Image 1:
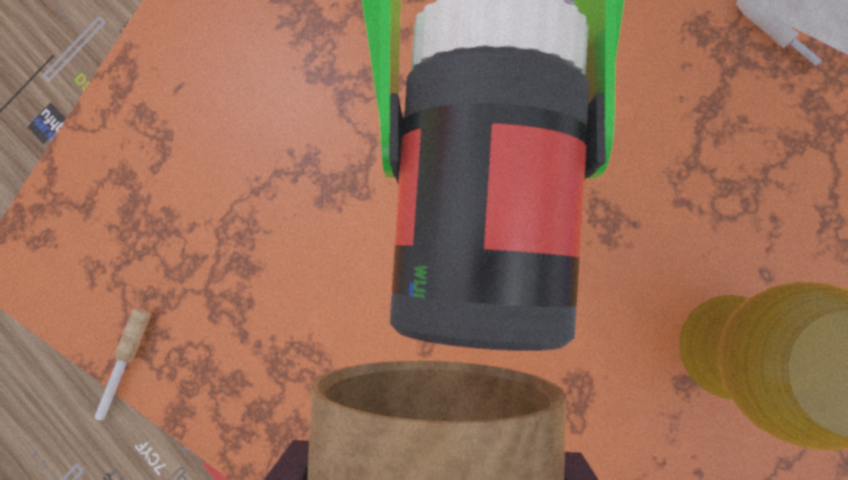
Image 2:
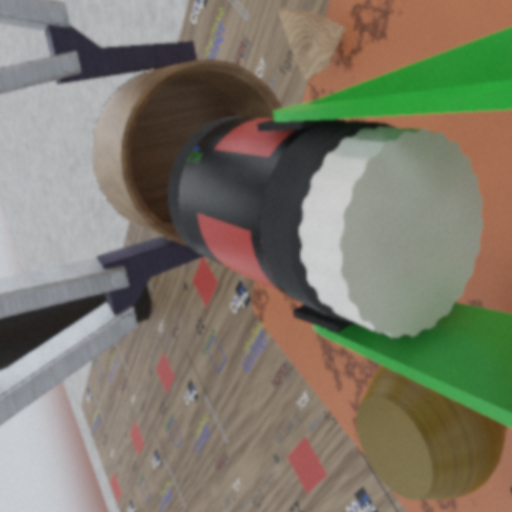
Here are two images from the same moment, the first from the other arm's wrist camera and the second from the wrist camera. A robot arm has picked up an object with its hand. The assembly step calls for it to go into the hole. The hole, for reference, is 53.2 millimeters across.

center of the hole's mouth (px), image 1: (437, 384)
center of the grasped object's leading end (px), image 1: (479, 336)
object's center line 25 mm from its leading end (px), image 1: (486, 231)
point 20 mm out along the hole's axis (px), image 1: (440, 301)
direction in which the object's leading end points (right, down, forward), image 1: [-0.07, 1.00, -0.04]
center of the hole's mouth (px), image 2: (214, 153)
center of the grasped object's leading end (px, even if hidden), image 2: (232, 187)
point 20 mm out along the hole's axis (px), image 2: (245, 156)
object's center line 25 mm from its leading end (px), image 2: (279, 199)
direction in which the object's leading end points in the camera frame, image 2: [-0.60, -0.06, 0.80]
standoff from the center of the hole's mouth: 12.3 mm
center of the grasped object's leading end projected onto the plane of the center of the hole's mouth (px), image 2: (214, 184)
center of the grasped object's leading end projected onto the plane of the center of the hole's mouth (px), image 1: (478, 388)
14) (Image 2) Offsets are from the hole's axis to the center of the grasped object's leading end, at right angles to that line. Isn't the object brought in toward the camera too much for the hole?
No
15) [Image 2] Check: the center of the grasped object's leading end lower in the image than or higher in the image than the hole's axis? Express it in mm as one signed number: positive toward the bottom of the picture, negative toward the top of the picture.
+9.7
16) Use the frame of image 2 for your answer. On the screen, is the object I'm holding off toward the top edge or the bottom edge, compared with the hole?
bottom
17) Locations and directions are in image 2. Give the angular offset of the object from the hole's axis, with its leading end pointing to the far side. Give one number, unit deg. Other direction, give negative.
-2
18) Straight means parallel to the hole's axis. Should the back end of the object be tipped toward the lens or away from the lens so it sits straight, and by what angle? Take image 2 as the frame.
Toward the lens, 2°
